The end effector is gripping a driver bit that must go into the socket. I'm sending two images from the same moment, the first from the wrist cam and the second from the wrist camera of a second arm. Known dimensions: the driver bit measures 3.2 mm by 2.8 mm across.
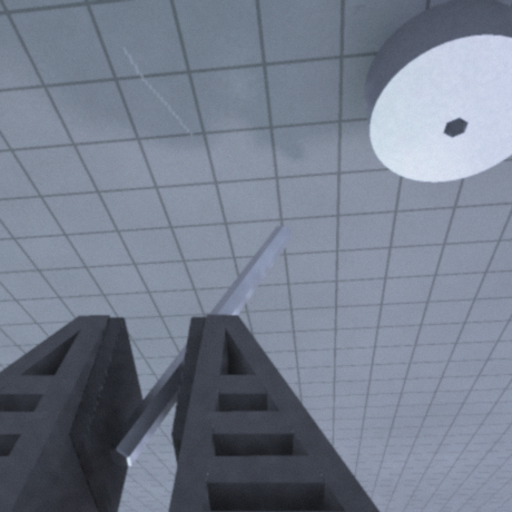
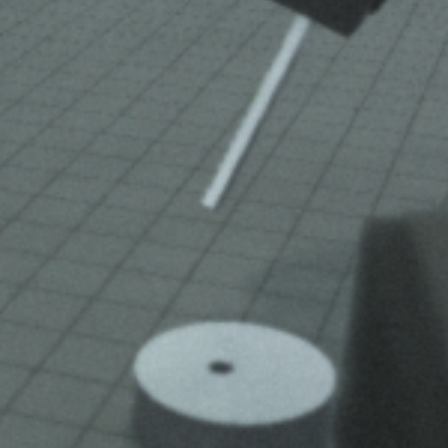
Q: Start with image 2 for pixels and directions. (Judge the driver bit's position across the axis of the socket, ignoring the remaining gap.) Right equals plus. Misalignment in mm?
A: -3 mm
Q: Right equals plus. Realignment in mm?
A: 3 mm
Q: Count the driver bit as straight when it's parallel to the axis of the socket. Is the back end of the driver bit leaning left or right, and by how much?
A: Right, 24°
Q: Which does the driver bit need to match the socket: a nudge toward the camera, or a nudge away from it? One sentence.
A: It needs a nudge toward the camera.
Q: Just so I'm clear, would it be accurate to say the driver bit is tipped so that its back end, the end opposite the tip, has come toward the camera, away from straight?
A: No
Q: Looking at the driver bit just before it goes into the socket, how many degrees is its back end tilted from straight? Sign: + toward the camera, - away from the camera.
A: -17°
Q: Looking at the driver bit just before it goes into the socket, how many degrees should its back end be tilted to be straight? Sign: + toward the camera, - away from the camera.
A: +17°
